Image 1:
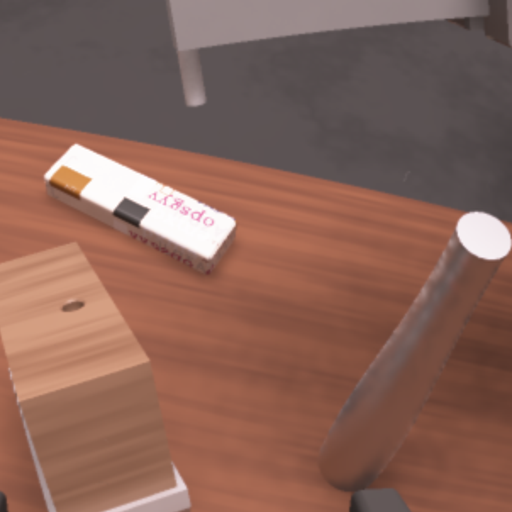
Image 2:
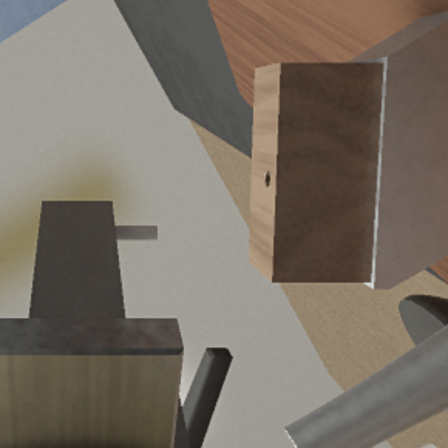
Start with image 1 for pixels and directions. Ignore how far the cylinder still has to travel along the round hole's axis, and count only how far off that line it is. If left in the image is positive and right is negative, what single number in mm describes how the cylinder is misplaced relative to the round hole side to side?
-36 mm
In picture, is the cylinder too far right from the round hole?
Yes
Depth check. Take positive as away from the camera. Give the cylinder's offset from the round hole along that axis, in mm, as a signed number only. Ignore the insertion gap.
-5
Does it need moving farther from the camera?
Yes.
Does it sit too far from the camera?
No.
